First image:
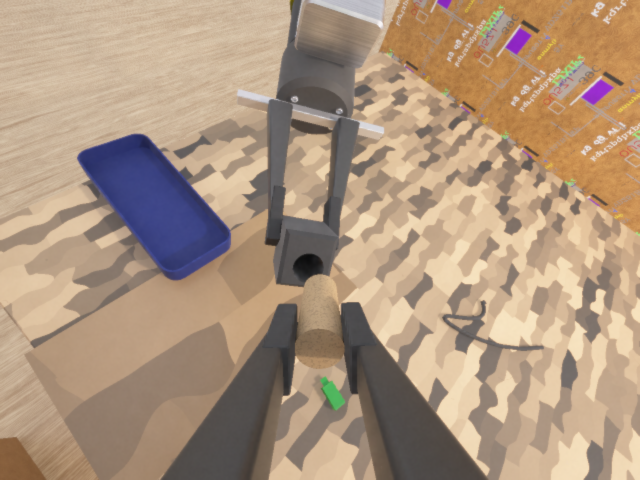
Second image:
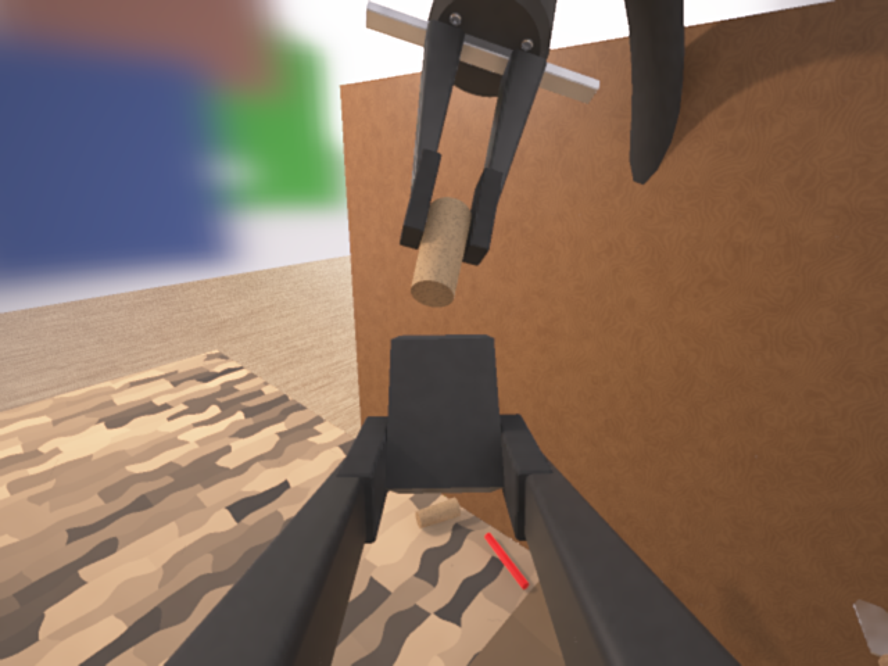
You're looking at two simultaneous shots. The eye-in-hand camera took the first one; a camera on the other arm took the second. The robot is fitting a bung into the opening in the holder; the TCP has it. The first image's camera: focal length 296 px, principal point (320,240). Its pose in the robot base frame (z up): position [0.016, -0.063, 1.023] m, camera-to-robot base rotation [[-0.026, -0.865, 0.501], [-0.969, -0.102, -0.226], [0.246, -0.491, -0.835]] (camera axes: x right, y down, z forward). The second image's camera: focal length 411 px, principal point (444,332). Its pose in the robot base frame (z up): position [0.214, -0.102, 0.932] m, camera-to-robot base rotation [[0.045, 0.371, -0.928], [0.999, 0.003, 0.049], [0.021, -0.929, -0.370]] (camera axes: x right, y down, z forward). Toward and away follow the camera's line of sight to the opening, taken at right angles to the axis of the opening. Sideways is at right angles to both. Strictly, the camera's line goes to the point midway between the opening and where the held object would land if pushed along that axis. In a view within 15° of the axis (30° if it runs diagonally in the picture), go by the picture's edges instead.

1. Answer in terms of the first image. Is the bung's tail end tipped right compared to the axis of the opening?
no
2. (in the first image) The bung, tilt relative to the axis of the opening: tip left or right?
right
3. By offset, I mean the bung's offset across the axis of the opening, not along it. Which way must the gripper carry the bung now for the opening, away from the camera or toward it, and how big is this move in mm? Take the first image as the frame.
Toward the camera, 2.4 mm.
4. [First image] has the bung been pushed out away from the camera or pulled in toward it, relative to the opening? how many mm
pushed out away from the camera, 2.4 mm
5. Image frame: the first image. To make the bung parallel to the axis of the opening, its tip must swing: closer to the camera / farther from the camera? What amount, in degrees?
farther, 1°
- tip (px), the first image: (320,288)
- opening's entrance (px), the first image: (308,268)
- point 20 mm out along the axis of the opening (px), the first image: (314,282)
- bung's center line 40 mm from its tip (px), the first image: (319,345)
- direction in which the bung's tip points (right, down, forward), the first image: [0.01, -0.37, 0.93]
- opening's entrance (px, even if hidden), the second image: (439,355)
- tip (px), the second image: (432,294)
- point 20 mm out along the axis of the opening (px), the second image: (438,303)
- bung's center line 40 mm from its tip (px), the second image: (448,218)
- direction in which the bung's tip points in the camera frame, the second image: [-0.16, 0.84, -0.52]
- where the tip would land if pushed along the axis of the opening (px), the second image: (432,357)
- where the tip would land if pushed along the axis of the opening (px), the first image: (312,270)
